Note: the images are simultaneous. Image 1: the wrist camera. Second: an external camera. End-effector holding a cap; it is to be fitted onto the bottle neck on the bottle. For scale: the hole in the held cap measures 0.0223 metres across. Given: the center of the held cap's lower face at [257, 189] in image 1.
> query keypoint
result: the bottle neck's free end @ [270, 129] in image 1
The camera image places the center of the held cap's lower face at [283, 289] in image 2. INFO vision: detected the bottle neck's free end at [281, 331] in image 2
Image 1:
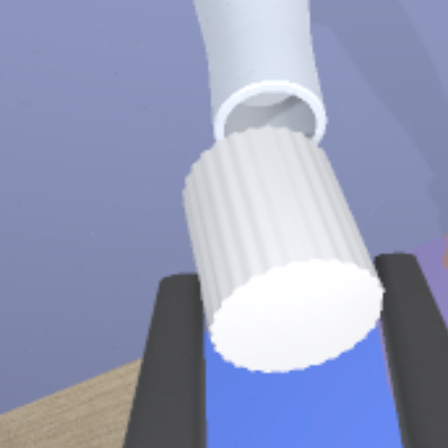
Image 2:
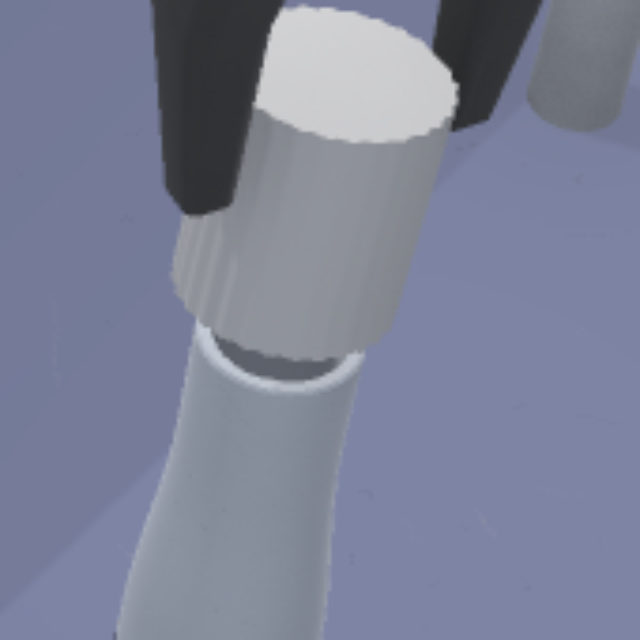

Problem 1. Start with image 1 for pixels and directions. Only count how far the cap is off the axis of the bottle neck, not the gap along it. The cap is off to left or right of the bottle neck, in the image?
Left
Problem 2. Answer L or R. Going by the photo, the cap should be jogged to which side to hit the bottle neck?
R
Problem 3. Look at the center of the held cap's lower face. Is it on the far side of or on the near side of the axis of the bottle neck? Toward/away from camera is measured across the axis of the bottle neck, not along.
far side
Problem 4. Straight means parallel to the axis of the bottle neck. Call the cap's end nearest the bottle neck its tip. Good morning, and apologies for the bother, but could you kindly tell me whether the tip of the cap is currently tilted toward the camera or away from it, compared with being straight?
Away
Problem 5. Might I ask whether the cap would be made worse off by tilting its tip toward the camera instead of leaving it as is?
No
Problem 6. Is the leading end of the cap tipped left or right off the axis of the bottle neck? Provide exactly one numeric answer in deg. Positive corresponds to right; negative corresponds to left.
-7
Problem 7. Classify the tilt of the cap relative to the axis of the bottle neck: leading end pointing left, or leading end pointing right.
left
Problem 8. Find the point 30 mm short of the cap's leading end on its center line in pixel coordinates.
[298, 320]
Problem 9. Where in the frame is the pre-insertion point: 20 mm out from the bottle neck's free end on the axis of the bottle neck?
[281, 211]
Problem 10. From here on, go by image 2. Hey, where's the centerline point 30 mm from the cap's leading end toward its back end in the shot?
[340, 74]
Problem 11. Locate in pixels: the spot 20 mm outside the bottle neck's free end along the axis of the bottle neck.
[306, 208]
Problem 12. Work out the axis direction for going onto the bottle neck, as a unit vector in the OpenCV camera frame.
[-0.05, 0.63, 0.77]
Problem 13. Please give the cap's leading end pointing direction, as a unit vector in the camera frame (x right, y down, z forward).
[-0.12, 0.72, 0.68]
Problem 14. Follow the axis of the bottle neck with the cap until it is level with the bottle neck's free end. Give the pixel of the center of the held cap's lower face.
[269, 358]
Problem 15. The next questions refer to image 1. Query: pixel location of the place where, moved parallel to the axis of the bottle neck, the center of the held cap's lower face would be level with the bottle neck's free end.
[252, 145]
